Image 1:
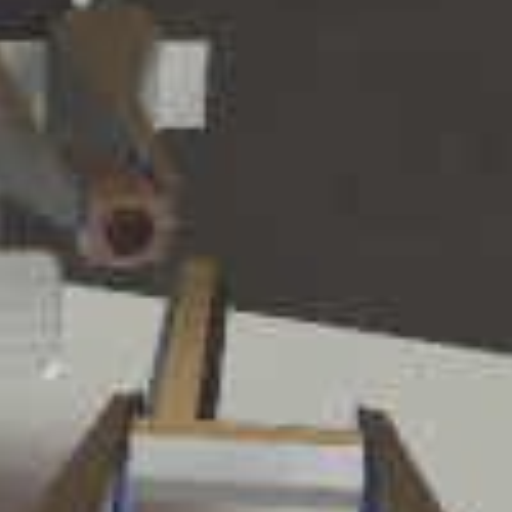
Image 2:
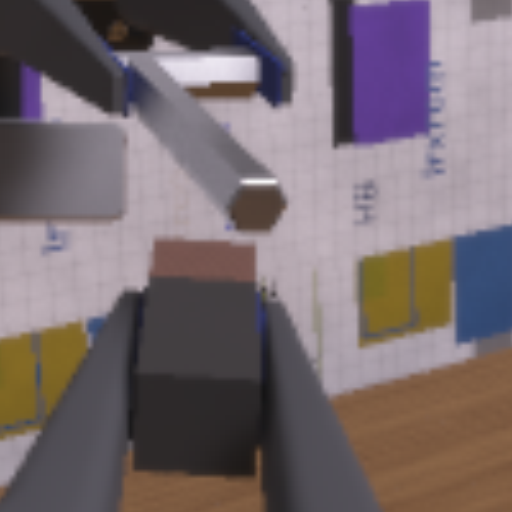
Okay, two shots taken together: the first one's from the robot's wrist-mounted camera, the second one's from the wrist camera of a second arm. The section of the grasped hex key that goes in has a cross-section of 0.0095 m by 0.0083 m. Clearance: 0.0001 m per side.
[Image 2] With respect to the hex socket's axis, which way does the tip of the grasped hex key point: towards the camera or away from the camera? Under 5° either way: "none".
none

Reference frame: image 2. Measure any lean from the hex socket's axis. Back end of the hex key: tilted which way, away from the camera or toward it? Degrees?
Toward the camera, 3°

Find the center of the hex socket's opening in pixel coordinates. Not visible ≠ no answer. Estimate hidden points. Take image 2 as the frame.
[202, 280]

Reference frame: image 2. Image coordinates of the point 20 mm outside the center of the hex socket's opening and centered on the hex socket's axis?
[204, 224]

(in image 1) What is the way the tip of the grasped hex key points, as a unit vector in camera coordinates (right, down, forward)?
[0.08, -0.31, 0.95]

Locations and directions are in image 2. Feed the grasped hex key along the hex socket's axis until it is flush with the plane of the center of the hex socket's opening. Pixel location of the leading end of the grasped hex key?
[261, 257]

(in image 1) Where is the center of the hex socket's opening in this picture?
[129, 231]

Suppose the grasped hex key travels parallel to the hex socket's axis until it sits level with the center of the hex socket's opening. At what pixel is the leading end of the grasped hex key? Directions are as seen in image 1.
[170, 250]

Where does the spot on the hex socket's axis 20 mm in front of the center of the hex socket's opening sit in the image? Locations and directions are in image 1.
[159, 266]

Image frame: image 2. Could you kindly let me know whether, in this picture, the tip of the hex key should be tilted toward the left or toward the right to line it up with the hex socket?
The tip should be tilted toward the left.

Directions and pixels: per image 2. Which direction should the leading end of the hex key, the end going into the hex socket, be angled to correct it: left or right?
left

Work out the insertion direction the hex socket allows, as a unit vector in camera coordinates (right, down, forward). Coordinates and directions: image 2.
[-0.08, 0.32, -0.94]

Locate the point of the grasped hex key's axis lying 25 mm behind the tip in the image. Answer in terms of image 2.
[202, 147]

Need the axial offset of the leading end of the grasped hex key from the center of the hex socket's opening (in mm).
18.1

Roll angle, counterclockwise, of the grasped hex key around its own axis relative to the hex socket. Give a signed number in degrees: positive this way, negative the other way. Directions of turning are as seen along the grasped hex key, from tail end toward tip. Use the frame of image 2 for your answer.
1

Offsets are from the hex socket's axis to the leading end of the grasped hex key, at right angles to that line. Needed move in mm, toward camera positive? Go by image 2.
-3.2 mm

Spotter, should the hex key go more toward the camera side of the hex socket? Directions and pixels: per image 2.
No

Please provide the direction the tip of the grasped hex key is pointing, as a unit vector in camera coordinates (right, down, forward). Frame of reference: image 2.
[0.25, 0.34, -0.91]

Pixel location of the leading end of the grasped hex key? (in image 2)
[258, 207]

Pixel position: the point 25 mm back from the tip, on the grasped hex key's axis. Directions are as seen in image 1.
[191, 340]

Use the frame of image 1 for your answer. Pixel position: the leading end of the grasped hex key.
[200, 282]
